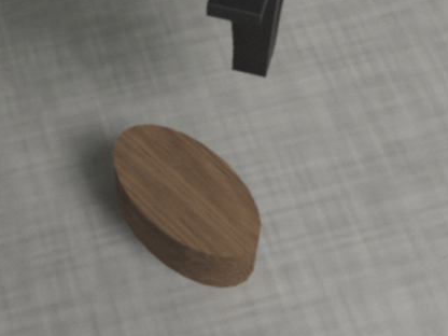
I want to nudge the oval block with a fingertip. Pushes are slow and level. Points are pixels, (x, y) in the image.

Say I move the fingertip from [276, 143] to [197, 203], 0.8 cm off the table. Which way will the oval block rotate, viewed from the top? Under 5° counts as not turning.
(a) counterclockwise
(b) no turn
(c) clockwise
b
